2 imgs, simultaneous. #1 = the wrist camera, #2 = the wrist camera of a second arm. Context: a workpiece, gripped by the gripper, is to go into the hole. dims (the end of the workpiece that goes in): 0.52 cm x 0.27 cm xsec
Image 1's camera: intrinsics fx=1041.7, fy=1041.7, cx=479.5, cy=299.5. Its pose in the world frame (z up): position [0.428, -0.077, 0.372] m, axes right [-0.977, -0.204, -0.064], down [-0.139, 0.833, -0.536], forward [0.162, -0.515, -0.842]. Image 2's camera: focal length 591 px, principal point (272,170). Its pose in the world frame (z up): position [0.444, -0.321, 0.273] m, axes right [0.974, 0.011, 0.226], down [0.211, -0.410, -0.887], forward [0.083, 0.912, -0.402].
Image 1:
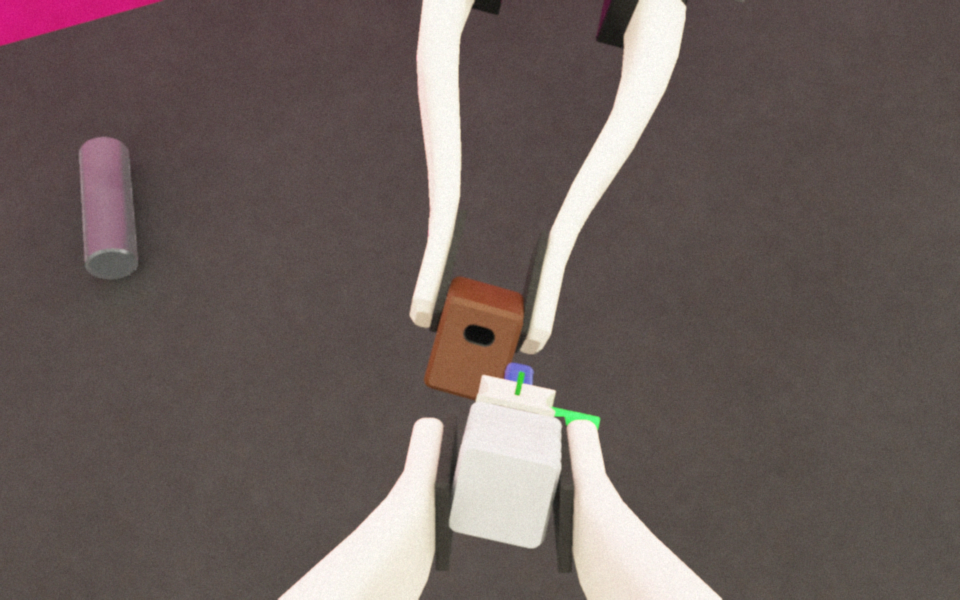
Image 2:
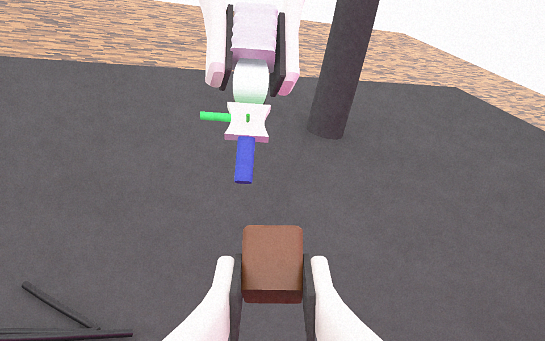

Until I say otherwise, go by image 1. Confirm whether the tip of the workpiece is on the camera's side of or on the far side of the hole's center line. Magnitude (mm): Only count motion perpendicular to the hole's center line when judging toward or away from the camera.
Far side, 1.7 mm
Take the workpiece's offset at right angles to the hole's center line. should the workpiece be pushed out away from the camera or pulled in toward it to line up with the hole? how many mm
pulled in toward the camera, 1.7 mm
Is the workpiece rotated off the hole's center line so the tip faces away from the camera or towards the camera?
Away
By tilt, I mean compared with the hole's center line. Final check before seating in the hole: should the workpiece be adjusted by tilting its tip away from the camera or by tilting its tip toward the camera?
It should be adjusted by tilting its tip 2° toward the camera.
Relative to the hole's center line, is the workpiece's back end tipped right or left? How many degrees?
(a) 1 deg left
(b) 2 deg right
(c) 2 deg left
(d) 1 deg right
c
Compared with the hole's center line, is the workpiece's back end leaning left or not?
Yes
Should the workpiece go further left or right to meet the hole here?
left
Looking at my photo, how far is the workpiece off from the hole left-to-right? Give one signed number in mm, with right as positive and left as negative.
+8.5 mm
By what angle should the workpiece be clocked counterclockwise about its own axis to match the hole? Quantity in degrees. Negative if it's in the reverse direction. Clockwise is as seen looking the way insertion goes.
-4
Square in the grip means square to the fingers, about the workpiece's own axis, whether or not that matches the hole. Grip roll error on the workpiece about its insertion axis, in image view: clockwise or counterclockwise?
clockwise
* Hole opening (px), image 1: (479,335)
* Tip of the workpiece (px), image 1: (519,370)
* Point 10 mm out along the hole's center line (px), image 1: (476,351)
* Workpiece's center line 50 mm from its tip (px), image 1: (505,476)
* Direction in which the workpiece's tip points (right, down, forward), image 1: [0.08, -0.23, 0.97]
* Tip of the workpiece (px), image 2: (243,182)
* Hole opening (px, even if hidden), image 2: (272,230)
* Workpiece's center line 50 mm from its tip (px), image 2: (254,34)
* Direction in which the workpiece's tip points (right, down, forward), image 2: [-0.05, 0.93, -0.36]
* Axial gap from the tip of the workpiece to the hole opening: 14.3 mm
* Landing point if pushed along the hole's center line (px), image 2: (241,230)
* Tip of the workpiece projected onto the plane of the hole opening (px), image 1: (520,347)
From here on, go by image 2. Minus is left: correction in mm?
8.6 mm
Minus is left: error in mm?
-8.6 mm
